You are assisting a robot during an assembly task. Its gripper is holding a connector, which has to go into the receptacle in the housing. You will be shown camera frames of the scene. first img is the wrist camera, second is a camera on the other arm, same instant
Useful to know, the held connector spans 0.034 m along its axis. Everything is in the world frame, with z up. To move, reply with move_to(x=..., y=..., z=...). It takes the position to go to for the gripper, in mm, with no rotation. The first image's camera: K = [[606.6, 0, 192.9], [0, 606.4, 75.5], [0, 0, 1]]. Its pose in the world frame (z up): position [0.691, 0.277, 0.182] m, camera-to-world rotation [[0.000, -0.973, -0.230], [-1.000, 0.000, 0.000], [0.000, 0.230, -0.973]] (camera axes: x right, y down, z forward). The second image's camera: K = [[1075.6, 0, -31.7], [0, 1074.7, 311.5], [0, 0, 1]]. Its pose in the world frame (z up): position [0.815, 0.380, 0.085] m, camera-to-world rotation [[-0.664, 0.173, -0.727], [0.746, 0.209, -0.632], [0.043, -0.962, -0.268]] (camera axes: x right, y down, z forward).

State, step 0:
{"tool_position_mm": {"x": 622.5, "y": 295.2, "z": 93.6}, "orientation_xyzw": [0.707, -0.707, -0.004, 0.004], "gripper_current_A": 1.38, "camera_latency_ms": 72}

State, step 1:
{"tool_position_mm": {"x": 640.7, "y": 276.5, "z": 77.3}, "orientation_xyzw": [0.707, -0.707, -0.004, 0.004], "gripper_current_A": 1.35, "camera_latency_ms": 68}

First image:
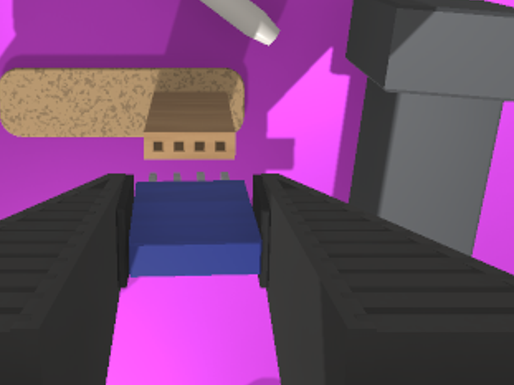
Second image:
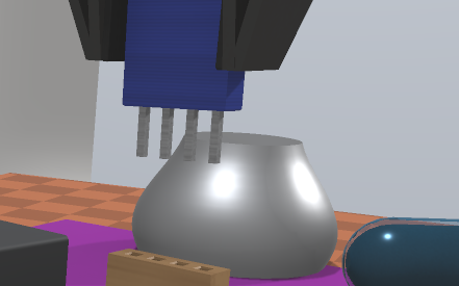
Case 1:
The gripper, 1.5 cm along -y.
move_to(x=640.7, y=261.5, z=77.3)

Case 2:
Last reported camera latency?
68 ms

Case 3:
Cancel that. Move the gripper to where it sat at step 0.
move_to(x=622.5, y=295.2, z=93.6)
